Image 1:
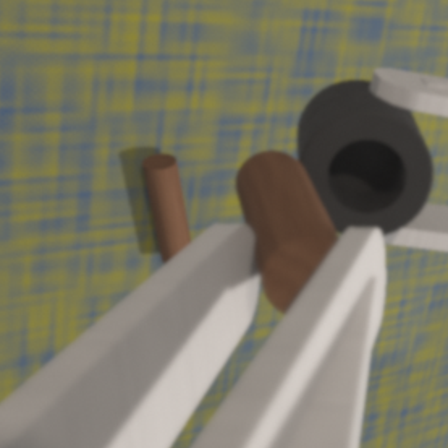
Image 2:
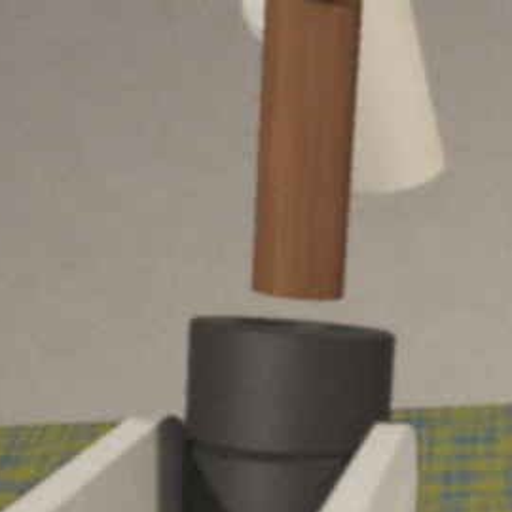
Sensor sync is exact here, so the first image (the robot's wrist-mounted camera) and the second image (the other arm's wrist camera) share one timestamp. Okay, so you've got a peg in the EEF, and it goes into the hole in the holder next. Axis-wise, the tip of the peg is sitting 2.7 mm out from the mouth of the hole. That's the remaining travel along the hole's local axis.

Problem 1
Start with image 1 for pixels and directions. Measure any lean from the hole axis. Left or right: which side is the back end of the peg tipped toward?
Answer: Right
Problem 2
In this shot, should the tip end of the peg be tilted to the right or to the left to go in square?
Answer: It should be tilted to the right.
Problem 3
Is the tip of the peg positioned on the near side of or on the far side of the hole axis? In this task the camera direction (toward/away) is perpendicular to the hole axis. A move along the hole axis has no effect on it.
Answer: near side
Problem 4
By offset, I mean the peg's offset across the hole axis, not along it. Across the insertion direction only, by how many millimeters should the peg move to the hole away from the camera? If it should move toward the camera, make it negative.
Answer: +0.8 mm
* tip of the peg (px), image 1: x=271, y=183
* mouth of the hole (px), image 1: x=367, y=176
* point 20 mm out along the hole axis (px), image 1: x=378, y=220
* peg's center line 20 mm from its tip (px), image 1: x=289, y=229
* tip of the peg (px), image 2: x=298, y=292
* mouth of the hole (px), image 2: x=295, y=324
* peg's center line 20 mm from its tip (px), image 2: x=308, y=108
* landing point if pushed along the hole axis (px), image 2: x=296, y=317
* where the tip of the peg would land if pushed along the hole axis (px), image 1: x=272, y=178
